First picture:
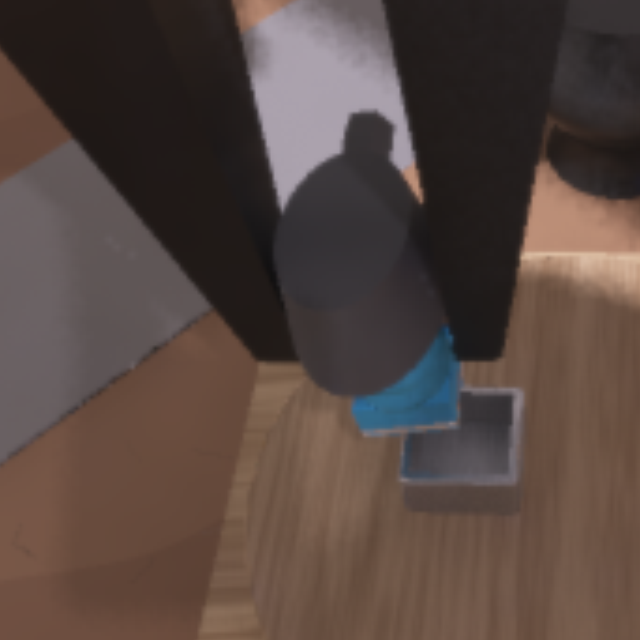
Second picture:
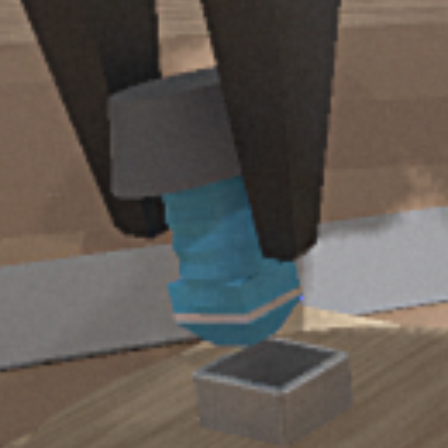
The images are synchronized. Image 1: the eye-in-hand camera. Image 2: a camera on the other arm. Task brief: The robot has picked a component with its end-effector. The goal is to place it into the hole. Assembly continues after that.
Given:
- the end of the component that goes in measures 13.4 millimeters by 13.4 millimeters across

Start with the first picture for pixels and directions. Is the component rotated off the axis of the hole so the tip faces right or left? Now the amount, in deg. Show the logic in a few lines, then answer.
Tip at x=423, y=412
30 mm back along its center line: x=362, y=273
If it were straight, that would be at x=397, y=275
The difference has a component of 34.1 px left
At about 8.05 px/mm, that's 34.1 / 8.05 = 4.2 mm
Its rear end leans asin(4.2 / 30) = 8° that way, so its tip points right
Answer: Right, 8°
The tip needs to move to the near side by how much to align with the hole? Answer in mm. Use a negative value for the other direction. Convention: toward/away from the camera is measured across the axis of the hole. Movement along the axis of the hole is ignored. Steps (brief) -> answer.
The first picture: tip at x=423, y=412, hole at x=462, y=432
The second picture: tip at x=247, y=338, hole at x=271, y=362
Let g be the gap along the axis, d the offset away from the first picture's camera, and s the offset to the right in the first picture
s ≈ -5.1 mm
In the first picture it looks 3.6 mm out along the axis: 0.56 g + 0.83 d + 0.02 s = 3.6
In the second picture it looks 3.8 mm out along the axis: 0.92 g + 0.34 d - 0.18 s = 3.8
Solving: g = 2.0 mm, d = 3.1 mm
Answer: 3.1
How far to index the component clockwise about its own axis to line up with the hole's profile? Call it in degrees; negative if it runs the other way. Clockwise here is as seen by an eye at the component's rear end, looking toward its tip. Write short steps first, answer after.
Across its tip, its midline runs from x=400, y=414 to x=445, y=410
Matched to the hole, that would run from x=400, y=414 to x=445, y=411
So it's rolled about 2° counterclockwise
Answer: 2
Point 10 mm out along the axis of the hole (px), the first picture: x=456, y=391
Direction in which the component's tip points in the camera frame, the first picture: [0.16, 0.59, 0.79]
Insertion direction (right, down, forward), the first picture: [0.01, 0.58, 0.81]
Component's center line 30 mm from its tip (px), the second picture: x=200, y=141
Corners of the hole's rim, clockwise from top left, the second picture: x=202, y=370, x=263, y=337, x=338, y=353, x=280, y=387
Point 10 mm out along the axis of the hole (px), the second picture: x=263, y=298
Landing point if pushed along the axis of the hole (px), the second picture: x=248, y=351
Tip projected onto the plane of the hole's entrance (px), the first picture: x=424, y=420
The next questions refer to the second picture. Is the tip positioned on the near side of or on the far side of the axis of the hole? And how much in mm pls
Far side, 5.1 mm
